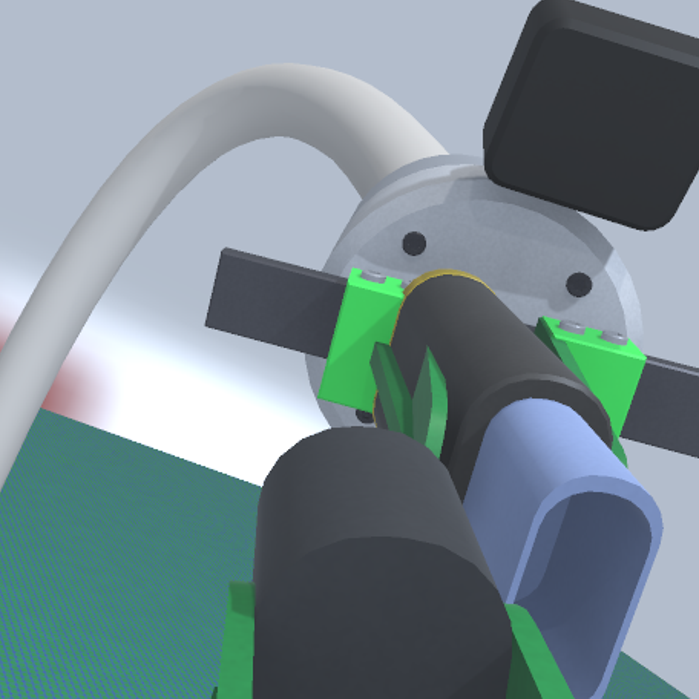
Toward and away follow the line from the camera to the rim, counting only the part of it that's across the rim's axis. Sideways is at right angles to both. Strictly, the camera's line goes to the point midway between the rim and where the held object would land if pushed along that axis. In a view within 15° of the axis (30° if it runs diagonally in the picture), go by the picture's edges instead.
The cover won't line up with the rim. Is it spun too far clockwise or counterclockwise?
It's spun 9° too far counterclockwise.

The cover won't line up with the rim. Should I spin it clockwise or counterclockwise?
Spin it 9° clockwise.

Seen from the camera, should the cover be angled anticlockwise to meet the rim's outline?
No

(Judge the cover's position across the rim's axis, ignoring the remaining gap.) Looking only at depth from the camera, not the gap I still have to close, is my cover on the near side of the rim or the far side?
It's on the near side.

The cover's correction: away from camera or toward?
Away from the camera.

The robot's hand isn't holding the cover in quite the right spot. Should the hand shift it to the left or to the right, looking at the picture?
It should shift it to the right.
